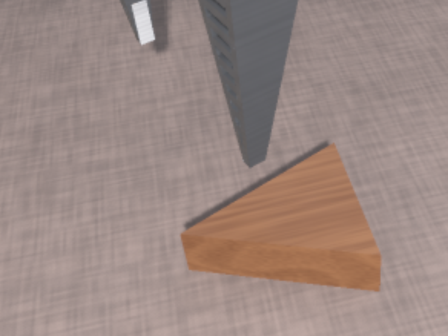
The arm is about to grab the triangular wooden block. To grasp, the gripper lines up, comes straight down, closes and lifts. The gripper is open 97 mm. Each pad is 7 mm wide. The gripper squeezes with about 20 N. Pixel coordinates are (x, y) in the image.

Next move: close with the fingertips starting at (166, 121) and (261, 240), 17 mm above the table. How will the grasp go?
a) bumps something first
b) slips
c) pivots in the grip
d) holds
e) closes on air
a
